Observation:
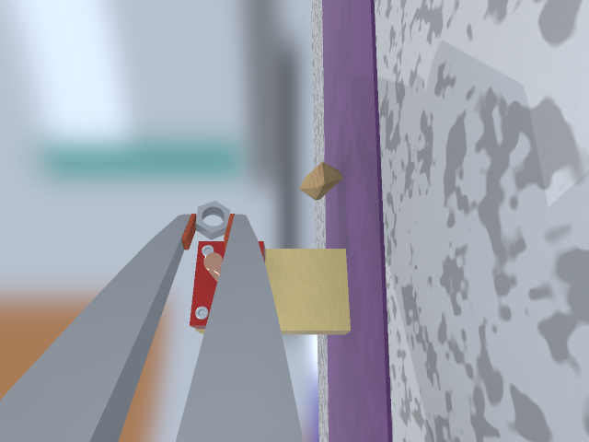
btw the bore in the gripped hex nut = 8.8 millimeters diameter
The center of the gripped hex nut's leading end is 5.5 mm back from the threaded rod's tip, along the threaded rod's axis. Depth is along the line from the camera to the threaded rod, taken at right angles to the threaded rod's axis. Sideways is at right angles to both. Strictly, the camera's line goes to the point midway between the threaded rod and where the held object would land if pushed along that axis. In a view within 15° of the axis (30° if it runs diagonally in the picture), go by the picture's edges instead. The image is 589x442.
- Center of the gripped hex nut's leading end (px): x=212, y=224
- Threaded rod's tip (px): x=212, y=261
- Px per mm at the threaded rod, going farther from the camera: 2.3
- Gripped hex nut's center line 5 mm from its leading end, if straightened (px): x=210, y=219
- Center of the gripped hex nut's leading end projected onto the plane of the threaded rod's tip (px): x=215, y=229
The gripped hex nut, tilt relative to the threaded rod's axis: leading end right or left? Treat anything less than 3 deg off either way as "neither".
Left
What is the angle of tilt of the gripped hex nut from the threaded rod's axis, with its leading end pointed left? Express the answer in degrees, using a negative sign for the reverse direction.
14
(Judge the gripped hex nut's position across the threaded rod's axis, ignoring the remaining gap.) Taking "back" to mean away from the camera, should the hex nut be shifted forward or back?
forward
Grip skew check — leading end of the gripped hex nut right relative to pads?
No
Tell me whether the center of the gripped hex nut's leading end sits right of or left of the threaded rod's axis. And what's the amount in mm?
Right, 7.7 mm
